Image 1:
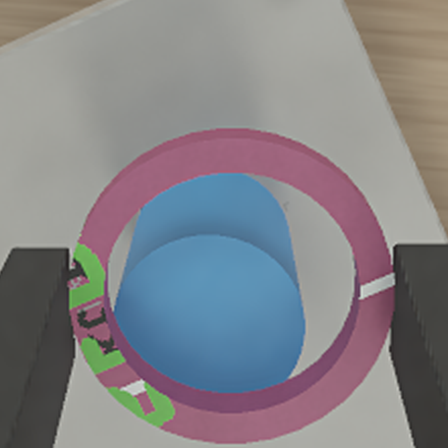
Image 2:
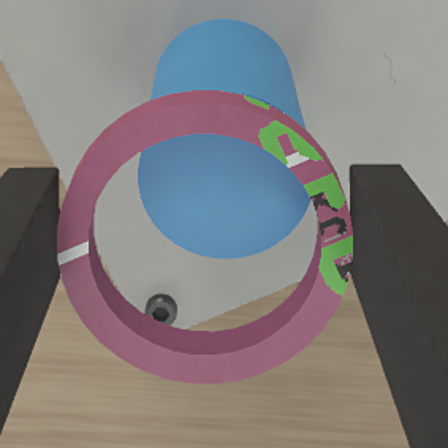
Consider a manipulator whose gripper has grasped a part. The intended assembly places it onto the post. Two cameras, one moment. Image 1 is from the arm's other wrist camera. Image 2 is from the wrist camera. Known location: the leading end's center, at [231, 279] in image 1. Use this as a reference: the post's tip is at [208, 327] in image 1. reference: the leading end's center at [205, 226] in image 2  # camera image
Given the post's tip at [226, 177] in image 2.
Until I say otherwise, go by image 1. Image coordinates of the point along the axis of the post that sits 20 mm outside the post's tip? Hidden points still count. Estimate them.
[205, 411]

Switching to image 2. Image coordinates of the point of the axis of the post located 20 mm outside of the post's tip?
[229, 274]

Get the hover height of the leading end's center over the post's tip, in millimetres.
0.9 mm

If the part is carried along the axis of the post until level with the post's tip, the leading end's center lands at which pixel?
[205, 222]

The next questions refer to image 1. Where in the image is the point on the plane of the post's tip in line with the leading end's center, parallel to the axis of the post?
[231, 276]

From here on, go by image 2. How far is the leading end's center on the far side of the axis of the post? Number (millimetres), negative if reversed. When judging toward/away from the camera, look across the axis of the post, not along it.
+6.2

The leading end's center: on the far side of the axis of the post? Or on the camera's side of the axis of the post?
far side

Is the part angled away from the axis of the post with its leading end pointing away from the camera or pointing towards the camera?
away
